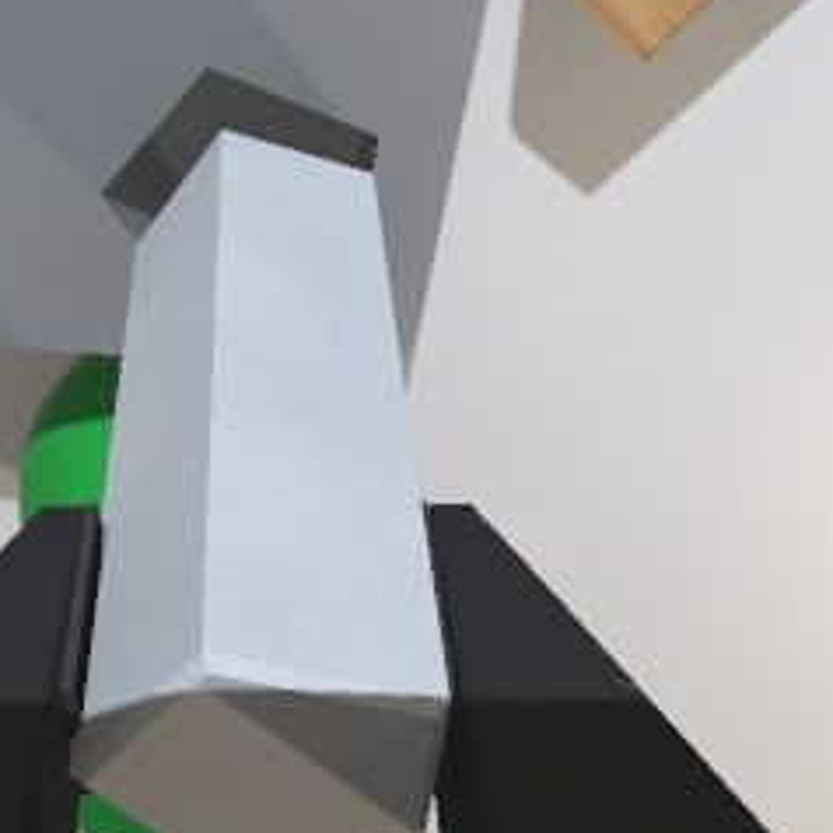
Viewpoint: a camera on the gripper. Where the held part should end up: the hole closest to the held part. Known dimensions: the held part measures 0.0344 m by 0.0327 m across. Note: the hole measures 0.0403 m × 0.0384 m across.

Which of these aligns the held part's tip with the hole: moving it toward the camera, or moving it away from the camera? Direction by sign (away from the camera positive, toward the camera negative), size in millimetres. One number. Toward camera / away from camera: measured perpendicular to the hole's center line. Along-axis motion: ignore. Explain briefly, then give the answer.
Tip at x=264, y=238, hole at x=246, y=207
Gap along the axis ≈ 4.6 mm
Pushed straight in, it lands at x=265, y=221
Its miss has a component of 13.1 px away from the camera
Scale that way ≈ 6.15 px/mm
Offset = 13.1 / 6.15 = 2.1 mm
Answer: -2.1
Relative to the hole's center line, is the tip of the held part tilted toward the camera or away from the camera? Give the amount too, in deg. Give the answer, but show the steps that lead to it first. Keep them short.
If it were straight, the held part would be seen about 32° from end-on
It's seen about 31° from end-on
Its rear end leans 32 - 31 = 1° toward the camera, so its tip points away from the camera
Answer: Away, 1°
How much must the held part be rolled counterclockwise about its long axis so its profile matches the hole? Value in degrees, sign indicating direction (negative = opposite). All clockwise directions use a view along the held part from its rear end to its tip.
-4
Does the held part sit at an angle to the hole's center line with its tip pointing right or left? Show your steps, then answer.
Tip at x=264, y=238
50 mm back along its center line: x=267, y=477
If it were straight, that would be at x=247, y=480
The difference has a component of 19.7 px right
At about 8.92 px/mm, that's 19.7 / 8.92 = 2.2 mm
Its rear end leans asin(2.2 / 50) = 3° that way, so its tip points left
Answer: Left
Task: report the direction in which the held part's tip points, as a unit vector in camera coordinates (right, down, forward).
[0.01, -0.70, 0.71]
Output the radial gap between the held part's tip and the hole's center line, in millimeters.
3.6 mm
